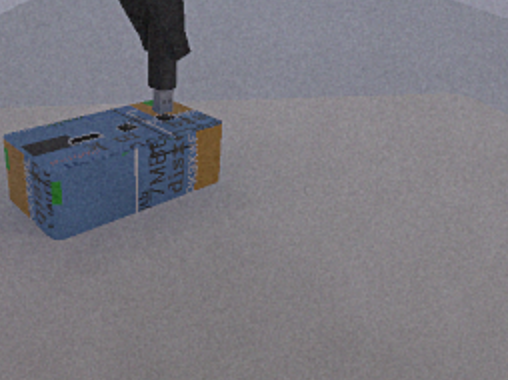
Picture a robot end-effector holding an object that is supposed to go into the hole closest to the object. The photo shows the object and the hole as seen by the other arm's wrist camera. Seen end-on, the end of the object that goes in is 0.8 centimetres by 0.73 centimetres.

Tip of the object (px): [161, 110]
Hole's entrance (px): [165, 117]
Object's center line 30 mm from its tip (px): [162, 49]
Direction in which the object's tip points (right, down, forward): [-0.01, 0.92, 0.38]
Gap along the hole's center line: 3.6 mm
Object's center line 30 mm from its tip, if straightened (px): [162, 49]
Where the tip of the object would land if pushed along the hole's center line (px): [161, 118]
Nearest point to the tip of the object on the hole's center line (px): [165, 110]
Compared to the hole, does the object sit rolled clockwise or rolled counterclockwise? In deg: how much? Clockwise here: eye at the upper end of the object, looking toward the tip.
Can't tell exactly from this view: somewhere between 42° clockwise and 14° counterclockwise. A closer look or another angle would help.
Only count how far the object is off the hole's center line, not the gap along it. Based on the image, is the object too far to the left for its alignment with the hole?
Yes
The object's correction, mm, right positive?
1.6 mm
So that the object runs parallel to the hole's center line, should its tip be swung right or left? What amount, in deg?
0°
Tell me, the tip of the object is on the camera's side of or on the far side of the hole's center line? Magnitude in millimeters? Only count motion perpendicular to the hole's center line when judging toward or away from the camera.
Hard to tell from this view: somewhere between 7.0 mm to the camera's side and 5.0 mm to the far side. A closer look or another angle would help.
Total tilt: 1°
